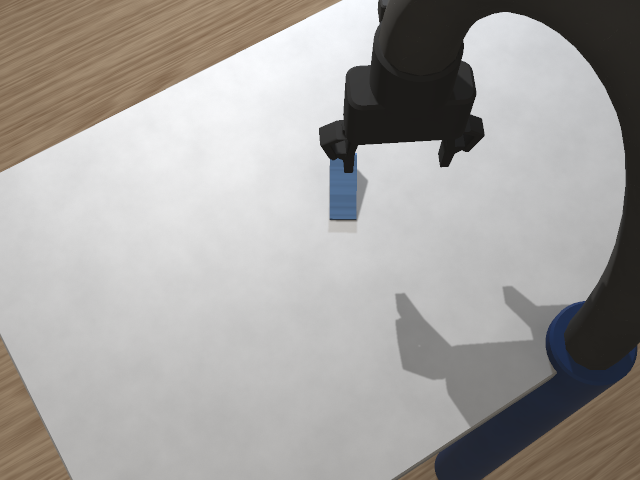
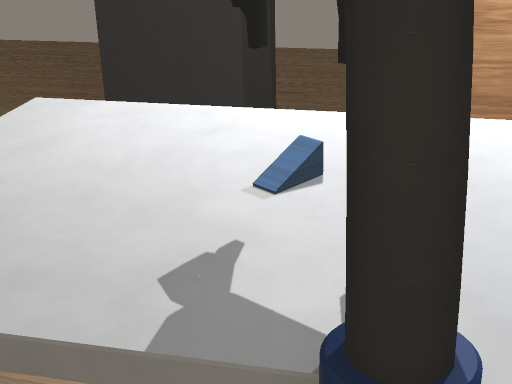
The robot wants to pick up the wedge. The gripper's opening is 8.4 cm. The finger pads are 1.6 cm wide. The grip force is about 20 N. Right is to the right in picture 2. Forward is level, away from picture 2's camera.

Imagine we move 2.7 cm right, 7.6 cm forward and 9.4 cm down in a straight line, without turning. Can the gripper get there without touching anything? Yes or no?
Yes
